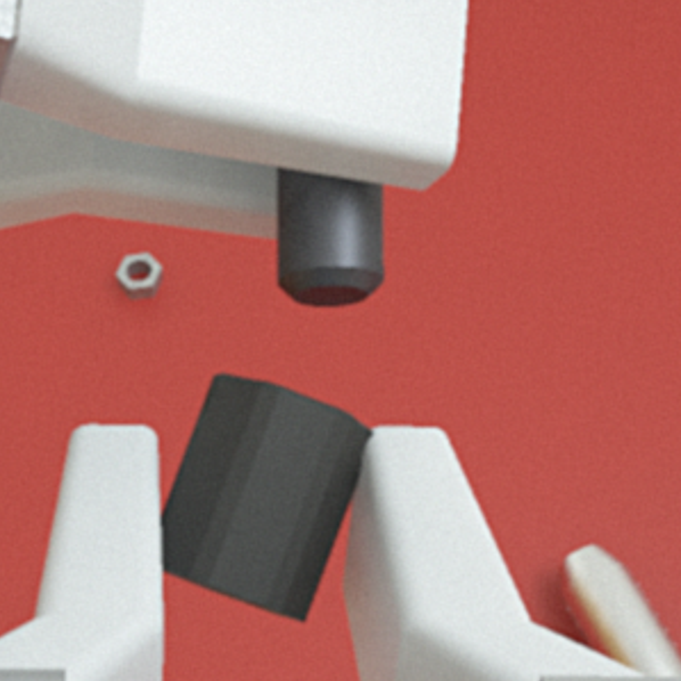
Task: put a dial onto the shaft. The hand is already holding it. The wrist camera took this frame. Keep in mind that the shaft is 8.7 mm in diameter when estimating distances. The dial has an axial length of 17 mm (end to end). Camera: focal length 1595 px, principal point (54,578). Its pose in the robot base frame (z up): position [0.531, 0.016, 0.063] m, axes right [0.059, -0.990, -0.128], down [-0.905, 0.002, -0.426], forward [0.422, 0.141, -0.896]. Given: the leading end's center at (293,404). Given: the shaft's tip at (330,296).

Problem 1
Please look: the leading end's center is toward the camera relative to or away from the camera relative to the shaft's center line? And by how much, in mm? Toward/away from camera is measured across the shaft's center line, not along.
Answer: Away, 2.2 mm
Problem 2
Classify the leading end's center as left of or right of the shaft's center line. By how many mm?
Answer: Left, 3.0 mm
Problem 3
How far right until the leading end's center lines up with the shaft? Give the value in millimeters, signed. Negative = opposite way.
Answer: 3.0
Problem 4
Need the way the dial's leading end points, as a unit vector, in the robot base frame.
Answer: [0.87, -0.35, 0.35]
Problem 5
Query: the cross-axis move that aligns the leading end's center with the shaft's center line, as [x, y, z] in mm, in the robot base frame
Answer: [-0.7, -3.0, 2.2]
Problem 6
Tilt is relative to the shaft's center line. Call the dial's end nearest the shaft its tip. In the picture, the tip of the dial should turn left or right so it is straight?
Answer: left
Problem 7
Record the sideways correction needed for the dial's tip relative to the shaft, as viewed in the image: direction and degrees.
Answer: Left, 20.6°
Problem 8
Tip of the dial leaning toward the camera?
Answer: Yes
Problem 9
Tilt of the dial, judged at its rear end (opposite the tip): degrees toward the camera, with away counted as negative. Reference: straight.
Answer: -3.0°
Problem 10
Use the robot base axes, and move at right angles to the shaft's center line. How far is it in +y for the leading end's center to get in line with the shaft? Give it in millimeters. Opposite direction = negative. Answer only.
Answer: -3.0
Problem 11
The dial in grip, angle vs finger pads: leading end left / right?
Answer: Right
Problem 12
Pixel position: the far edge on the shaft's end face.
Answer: (330,307)
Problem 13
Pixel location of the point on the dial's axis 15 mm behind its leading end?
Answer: (230,572)
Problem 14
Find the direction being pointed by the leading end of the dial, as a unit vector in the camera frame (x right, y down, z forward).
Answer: [0.35, -0.94, 0.00]
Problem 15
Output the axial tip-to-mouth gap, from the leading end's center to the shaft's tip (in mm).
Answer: 8.4 mm
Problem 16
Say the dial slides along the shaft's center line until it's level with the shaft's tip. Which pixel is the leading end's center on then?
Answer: (293,305)
